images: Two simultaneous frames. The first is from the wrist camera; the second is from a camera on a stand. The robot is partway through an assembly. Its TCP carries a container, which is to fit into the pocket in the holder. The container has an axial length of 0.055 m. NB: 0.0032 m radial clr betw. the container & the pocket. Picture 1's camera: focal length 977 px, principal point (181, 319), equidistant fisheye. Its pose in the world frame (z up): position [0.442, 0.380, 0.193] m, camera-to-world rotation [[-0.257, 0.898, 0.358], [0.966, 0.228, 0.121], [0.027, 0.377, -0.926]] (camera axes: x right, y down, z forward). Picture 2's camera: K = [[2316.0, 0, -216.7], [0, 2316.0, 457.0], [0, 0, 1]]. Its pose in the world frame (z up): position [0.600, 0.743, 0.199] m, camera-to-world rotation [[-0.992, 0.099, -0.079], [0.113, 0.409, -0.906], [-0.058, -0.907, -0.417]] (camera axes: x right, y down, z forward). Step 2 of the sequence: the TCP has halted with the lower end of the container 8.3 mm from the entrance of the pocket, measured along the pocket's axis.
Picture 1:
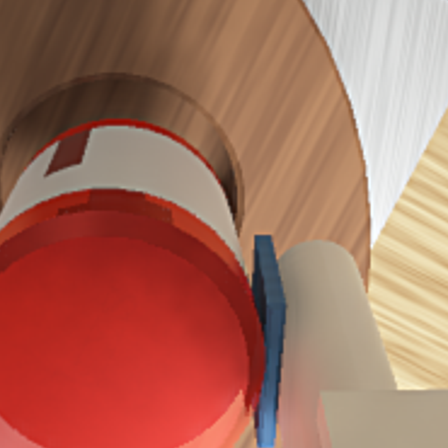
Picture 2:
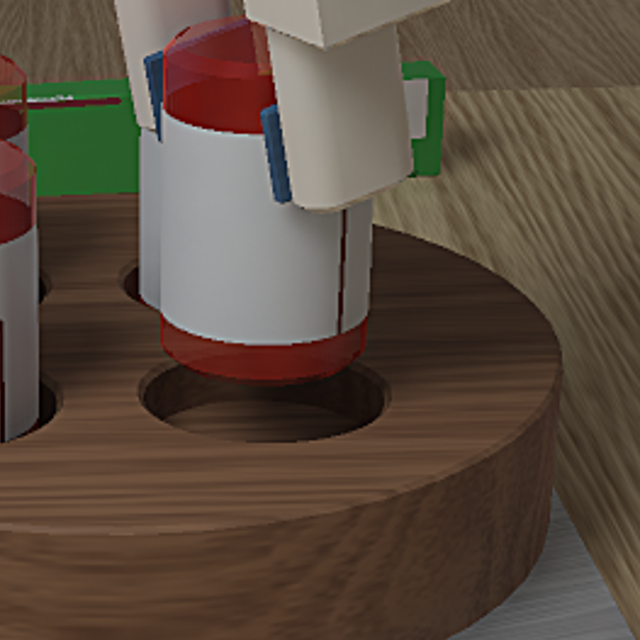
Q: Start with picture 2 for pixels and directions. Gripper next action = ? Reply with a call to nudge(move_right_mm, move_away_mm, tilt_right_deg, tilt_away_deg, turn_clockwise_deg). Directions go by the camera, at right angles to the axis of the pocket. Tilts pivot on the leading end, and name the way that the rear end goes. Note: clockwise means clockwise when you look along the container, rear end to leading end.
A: nudge(0.4, 1.6, 0, 0, 0)
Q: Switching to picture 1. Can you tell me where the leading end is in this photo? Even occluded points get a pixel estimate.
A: (119, 224)
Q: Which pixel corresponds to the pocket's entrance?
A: (114, 202)
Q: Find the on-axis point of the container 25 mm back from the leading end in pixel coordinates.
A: (113, 278)
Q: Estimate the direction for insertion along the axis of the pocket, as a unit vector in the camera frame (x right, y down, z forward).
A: [-0.03, -0.38, 0.93]
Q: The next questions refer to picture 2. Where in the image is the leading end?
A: (262, 350)
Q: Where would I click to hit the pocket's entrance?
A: (263, 391)
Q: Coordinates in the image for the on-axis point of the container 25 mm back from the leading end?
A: (266, 211)
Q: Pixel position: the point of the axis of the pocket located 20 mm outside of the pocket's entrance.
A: (266, 283)
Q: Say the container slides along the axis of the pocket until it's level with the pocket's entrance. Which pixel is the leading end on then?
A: (260, 395)
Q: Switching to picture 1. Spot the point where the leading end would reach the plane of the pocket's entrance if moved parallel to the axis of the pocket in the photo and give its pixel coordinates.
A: (120, 209)
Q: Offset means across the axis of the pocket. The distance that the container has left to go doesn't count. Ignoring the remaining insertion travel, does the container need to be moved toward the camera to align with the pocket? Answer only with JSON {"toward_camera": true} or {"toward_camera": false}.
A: {"toward_camera": true}
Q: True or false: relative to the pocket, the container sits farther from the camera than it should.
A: True
